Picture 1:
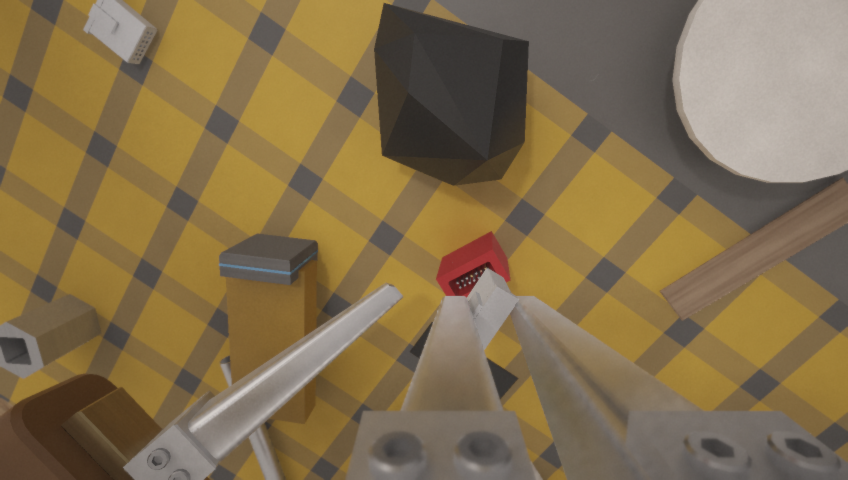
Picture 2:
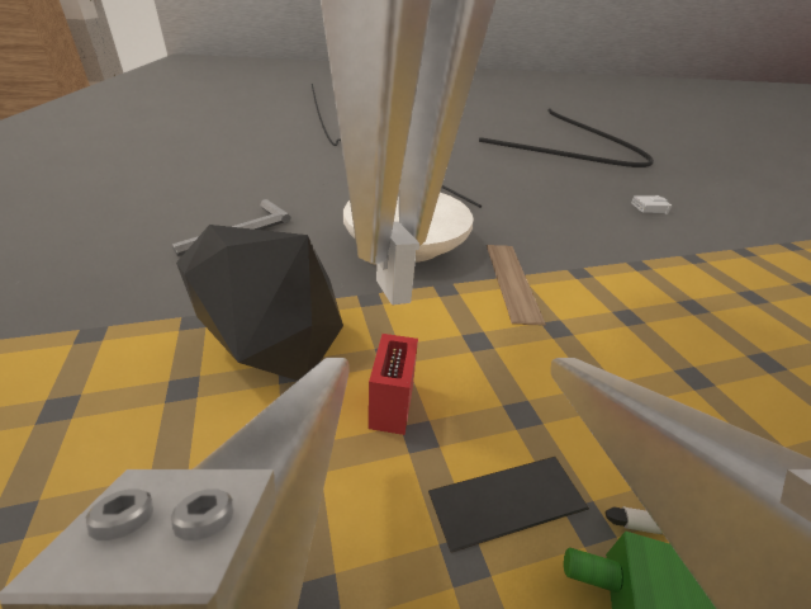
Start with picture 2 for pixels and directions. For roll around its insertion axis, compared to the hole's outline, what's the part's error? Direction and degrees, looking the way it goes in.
Counterclockwise 27.4°

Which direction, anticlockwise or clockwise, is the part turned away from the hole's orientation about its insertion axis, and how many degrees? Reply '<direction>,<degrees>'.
anticlockwise,27.4

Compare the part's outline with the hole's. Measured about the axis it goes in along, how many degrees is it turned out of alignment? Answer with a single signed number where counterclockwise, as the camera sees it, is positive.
+27.4 degrees

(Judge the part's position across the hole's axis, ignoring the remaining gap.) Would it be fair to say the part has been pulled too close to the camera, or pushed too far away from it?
pushed

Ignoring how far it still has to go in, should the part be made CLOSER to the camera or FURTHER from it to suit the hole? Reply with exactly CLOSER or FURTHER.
CLOSER

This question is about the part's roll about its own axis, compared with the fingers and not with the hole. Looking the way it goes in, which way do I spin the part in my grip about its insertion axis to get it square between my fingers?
Counterclockwise

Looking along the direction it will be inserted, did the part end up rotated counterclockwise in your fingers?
No

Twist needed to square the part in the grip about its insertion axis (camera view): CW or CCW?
CCW

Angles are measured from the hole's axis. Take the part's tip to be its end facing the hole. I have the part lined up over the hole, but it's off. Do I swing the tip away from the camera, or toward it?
Away from the camera.

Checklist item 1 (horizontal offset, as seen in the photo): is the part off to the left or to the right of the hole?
Left

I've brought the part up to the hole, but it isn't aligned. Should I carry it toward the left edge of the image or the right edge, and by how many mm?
The right edge, 2.1 mm
